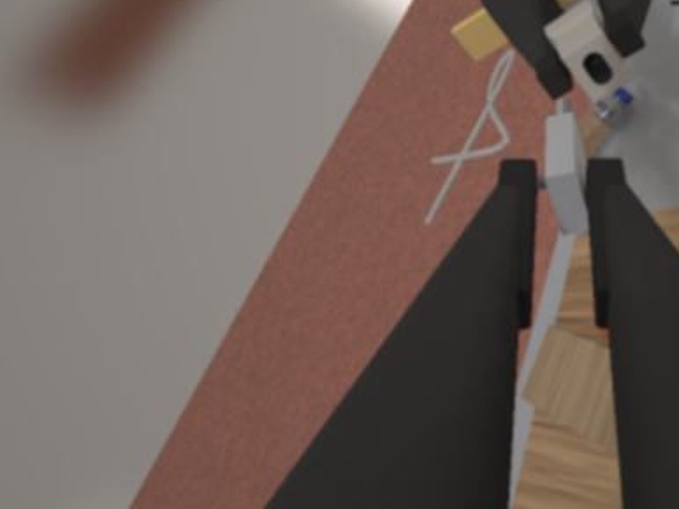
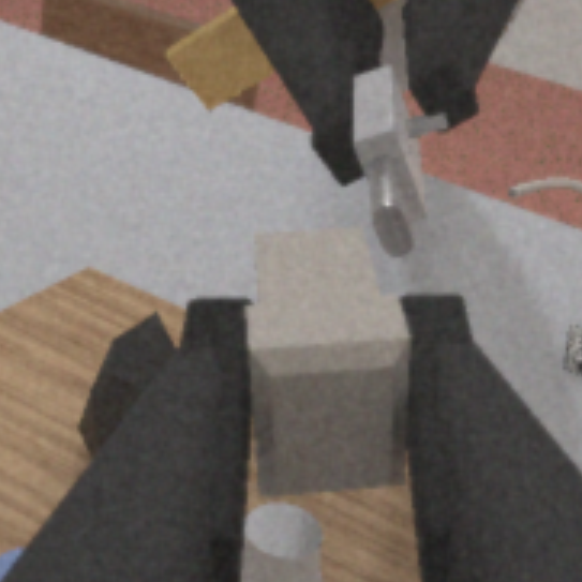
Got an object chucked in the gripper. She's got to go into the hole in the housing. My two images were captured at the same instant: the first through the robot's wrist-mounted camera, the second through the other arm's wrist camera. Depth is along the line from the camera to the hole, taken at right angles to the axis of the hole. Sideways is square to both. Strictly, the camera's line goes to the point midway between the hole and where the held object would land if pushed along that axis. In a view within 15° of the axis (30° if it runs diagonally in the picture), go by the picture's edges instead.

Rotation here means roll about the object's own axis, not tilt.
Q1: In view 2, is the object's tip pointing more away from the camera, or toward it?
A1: toward
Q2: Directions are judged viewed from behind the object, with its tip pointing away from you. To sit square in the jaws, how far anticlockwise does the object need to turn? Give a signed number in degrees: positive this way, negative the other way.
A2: -13
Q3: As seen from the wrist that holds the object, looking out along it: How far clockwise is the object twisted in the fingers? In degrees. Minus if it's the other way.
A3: -13
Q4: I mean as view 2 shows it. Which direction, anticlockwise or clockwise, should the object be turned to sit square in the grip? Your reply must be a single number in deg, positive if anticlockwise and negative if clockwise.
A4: +13
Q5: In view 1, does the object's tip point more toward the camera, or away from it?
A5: away
